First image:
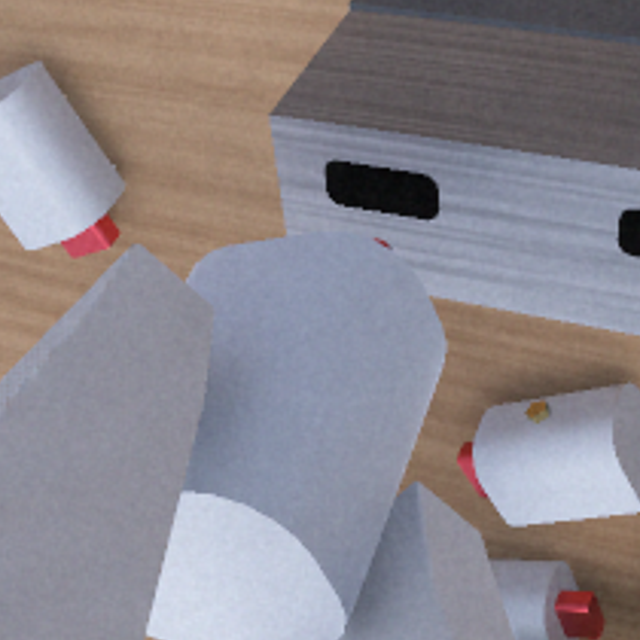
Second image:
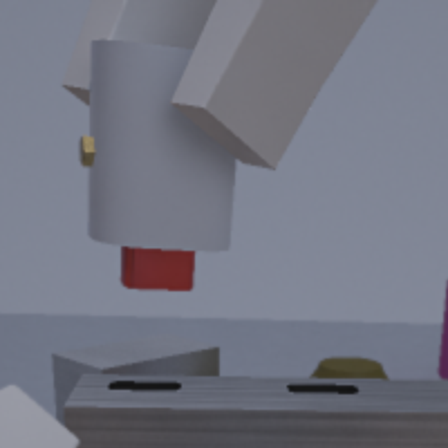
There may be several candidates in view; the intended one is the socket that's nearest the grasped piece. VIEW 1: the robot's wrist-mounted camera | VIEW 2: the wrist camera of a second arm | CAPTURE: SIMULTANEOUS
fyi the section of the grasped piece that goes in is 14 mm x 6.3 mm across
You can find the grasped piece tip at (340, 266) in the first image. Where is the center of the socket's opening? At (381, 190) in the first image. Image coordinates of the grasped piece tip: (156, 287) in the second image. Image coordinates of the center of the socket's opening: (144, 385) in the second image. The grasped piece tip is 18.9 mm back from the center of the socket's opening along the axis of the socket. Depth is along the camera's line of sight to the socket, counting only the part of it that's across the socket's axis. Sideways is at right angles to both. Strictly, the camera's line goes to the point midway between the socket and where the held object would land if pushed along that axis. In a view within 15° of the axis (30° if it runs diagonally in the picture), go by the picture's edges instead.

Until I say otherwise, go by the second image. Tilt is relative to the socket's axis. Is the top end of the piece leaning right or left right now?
Right

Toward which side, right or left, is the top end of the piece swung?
right

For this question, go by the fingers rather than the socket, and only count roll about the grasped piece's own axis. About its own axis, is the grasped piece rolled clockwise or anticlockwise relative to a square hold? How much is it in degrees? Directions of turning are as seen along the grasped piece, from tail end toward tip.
23° clockwise

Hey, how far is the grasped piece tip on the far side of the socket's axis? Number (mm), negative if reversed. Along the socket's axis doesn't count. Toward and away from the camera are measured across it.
3.6

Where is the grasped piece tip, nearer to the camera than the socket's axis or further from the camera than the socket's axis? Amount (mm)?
3.6 mm further

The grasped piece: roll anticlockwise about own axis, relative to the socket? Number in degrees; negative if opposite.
19

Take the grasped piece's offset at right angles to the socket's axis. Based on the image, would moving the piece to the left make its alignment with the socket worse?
No

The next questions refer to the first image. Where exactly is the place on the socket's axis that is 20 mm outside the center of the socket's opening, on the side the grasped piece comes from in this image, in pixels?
(318, 296)

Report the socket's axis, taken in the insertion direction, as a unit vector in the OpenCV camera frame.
[0.40, -0.62, 0.67]

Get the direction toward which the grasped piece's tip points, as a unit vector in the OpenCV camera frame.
[0.33, -0.63, 0.70]

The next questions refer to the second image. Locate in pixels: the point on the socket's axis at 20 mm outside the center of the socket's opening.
(141, 285)

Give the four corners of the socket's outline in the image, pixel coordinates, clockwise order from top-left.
(110, 380), (181, 382), (180, 391), (106, 389)

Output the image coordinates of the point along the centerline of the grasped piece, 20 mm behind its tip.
(161, 180)

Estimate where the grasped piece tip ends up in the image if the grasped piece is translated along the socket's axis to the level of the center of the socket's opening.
(159, 381)

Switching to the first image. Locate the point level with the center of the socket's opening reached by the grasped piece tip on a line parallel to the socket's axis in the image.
(399, 167)

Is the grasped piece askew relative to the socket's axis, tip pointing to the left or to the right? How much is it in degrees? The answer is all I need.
3° left

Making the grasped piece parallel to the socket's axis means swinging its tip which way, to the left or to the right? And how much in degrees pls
3° right
